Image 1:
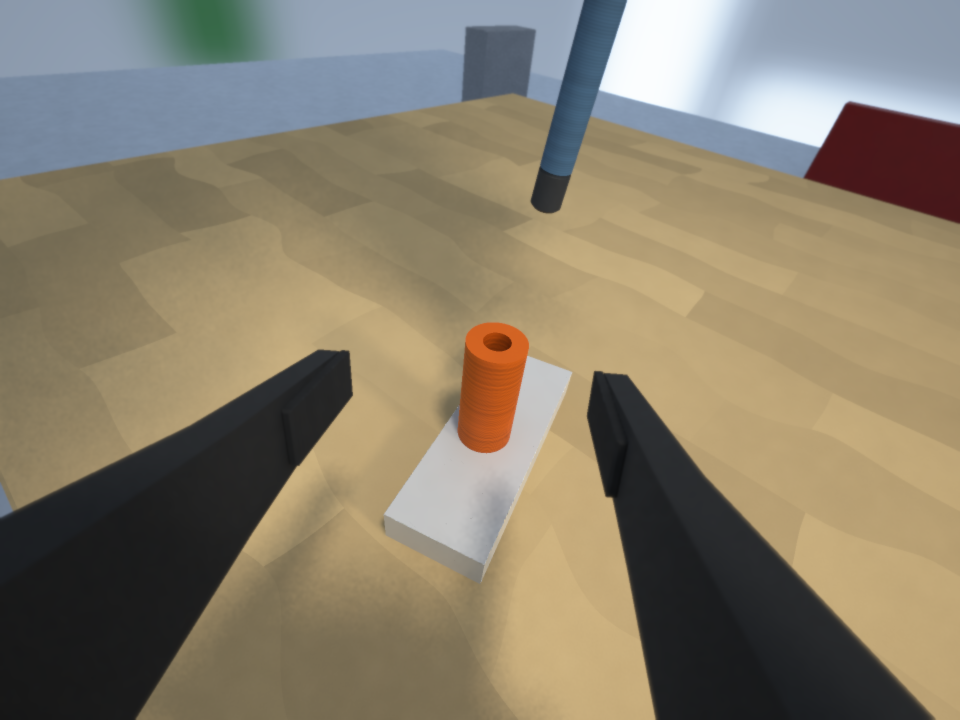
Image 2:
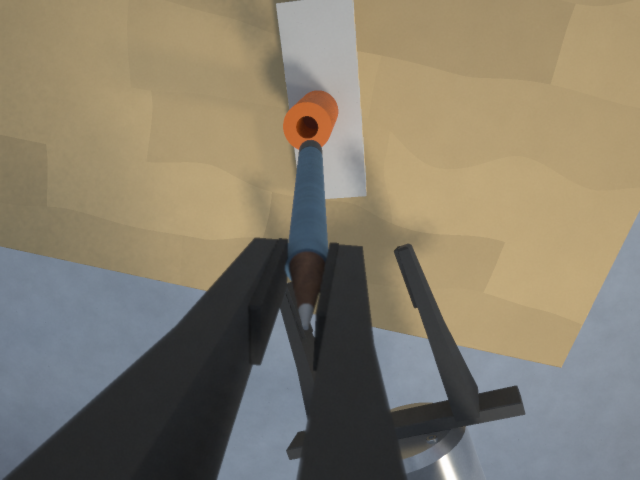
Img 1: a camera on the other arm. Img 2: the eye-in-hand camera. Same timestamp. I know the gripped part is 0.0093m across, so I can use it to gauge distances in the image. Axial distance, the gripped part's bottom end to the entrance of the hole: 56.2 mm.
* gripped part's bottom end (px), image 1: (544, 207)
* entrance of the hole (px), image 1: (497, 341)
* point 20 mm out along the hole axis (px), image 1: (503, 299)
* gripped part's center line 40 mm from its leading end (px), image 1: (590, 51)
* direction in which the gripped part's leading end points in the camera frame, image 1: [-0.17, 0.68, 0.72]
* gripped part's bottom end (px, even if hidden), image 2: (310, 150)
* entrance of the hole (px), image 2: (307, 127)
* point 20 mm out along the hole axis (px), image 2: (301, 135)
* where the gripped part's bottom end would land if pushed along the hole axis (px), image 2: (323, 125)
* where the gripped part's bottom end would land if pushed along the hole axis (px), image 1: (517, 348)

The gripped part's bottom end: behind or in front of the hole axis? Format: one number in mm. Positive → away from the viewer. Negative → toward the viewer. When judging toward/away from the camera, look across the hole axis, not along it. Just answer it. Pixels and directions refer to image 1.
-2.3

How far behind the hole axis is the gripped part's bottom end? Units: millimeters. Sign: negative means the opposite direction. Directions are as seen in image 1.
-2.3

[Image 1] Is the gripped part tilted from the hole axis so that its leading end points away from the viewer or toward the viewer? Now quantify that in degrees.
away, 3.9°

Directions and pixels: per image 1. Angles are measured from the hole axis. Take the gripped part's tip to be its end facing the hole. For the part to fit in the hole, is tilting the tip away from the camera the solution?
No
